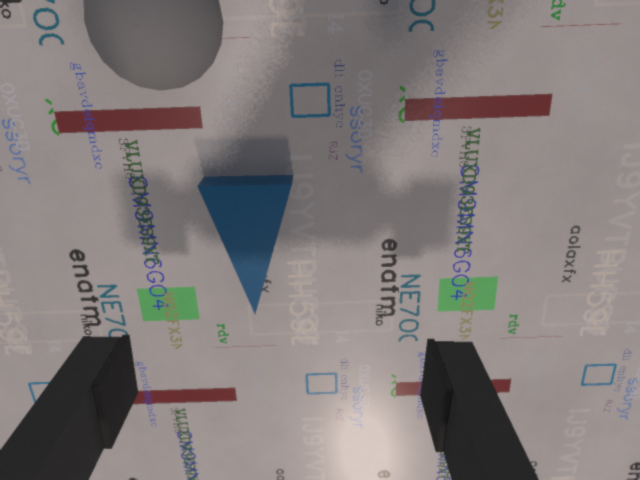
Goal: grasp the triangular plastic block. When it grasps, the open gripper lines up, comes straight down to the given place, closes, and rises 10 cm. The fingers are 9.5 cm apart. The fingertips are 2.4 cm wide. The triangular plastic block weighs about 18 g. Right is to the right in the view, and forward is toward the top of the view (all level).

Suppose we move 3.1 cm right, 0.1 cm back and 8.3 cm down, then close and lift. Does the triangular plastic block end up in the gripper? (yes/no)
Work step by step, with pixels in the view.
Open fingertips: [257, 257] and [455, 260]
Their height above the table: 0.6 cm
Way in: a finger hits the triangular plastic block at [254, 287].
Answer: no

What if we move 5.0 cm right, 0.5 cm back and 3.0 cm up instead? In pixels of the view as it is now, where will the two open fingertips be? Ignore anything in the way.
[282, 442] and [619, 446]

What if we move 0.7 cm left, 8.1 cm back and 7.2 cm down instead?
[188, 405] and [370, 407]

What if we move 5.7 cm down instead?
[177, 281] and [397, 285]

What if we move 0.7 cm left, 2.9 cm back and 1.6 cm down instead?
[140, 399] and [390, 402]

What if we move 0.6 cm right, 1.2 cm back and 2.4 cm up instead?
[135, 445] and [456, 449]
